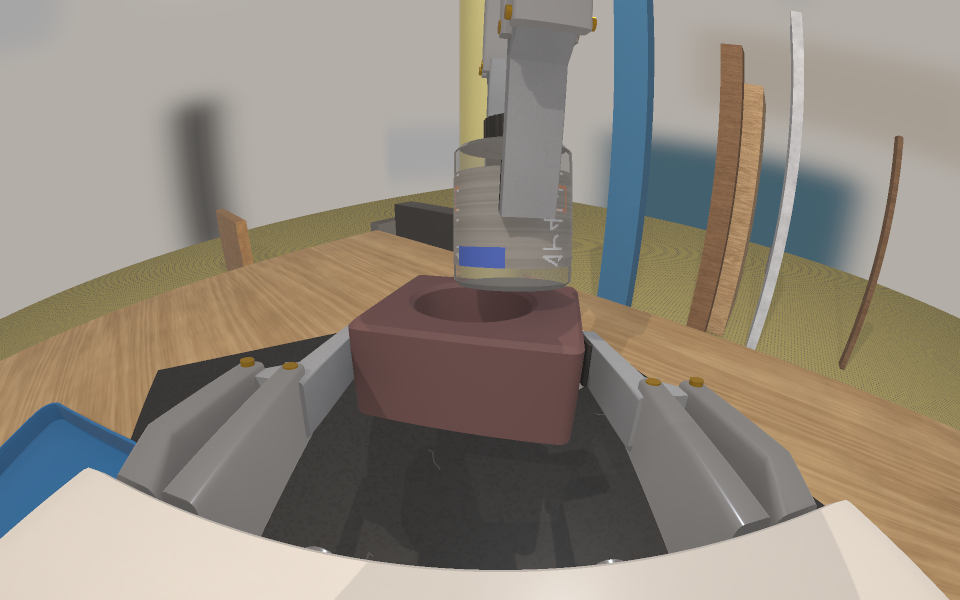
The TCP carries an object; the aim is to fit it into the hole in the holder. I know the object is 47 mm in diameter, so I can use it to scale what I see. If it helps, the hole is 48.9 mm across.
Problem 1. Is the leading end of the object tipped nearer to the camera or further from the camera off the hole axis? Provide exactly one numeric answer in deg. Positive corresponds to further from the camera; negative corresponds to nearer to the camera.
-8
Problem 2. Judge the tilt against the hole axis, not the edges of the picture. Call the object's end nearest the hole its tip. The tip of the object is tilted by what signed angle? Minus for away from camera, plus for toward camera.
+8°
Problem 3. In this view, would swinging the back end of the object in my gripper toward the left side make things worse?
Yes
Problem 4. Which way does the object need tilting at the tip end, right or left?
Left
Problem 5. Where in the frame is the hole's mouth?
[473, 299]
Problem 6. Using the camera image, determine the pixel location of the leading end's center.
[512, 283]
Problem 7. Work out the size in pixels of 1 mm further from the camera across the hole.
0.8
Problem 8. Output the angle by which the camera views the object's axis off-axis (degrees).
83 deg
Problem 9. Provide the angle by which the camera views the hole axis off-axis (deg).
72 deg
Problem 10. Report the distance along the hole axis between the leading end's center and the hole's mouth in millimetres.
7 mm
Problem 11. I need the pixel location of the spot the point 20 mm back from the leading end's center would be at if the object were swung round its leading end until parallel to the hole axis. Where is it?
[514, 234]
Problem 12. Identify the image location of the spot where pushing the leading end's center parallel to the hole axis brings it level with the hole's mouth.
[511, 301]
